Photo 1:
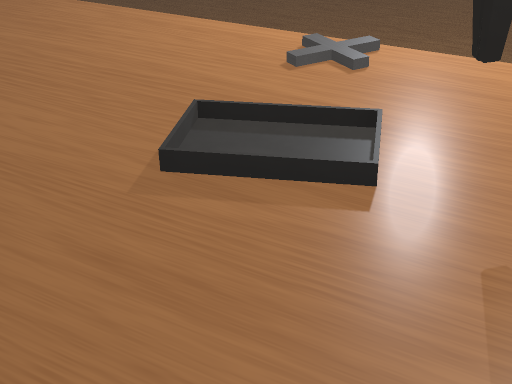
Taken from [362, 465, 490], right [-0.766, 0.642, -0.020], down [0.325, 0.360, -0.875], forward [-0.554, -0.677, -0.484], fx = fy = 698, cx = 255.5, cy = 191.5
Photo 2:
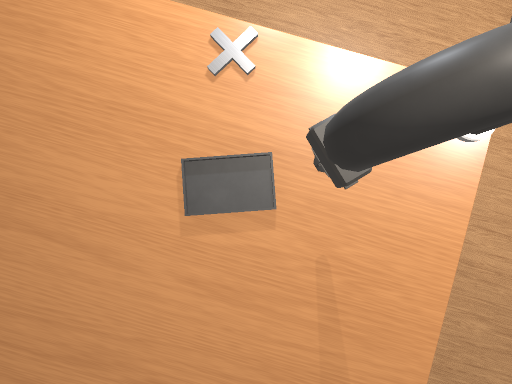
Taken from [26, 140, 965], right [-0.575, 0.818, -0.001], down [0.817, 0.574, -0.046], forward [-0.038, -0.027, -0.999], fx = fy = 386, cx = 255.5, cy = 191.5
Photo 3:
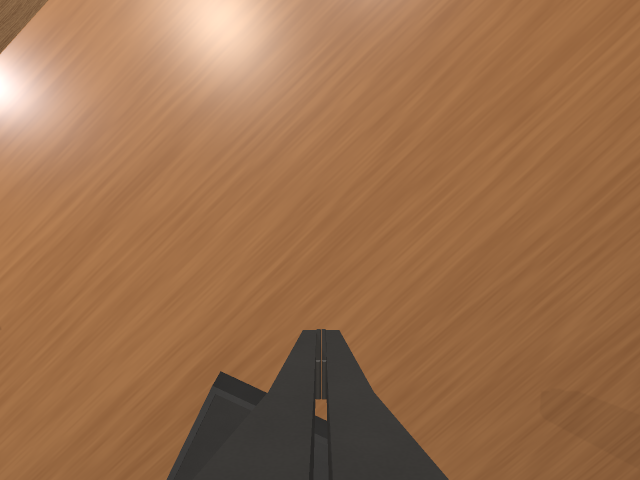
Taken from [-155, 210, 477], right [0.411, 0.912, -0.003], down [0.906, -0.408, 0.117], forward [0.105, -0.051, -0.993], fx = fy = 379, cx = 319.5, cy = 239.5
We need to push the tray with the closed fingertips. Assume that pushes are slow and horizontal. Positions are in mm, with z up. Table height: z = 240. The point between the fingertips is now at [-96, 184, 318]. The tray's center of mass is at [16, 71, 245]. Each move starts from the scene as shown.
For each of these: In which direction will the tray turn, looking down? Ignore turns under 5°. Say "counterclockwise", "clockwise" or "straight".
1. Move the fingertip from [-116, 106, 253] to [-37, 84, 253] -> clockwise
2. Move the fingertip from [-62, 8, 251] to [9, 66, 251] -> straight
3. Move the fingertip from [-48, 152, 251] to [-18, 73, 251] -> counterclockwise
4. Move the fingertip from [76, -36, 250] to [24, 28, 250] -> clockwise
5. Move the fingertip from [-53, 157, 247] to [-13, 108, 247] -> straight
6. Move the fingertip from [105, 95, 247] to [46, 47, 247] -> clockwise
